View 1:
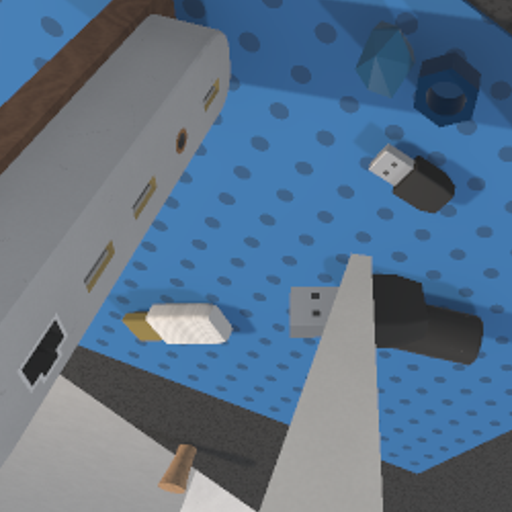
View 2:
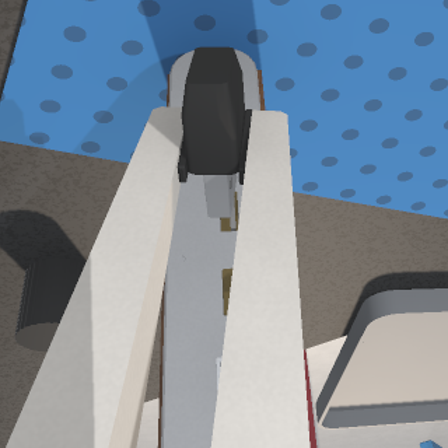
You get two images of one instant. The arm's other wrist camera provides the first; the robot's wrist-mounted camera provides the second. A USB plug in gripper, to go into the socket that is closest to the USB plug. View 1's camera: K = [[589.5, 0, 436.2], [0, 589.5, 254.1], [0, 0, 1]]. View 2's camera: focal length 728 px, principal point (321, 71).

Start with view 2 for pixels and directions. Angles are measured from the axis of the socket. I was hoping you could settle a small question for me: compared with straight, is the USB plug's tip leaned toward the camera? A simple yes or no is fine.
Yes

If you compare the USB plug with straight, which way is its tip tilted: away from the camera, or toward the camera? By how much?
Toward the camera, 15 degrees

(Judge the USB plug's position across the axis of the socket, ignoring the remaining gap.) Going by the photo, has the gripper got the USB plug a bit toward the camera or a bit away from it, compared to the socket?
A bit toward the camera, 1.9 mm.

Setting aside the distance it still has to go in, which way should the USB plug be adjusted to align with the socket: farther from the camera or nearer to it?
Farther

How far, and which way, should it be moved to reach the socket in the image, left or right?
0.9 mm right

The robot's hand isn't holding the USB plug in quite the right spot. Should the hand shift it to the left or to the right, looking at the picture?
It should shift it to the right.

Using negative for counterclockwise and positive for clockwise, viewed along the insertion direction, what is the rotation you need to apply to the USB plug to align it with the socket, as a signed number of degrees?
-8°
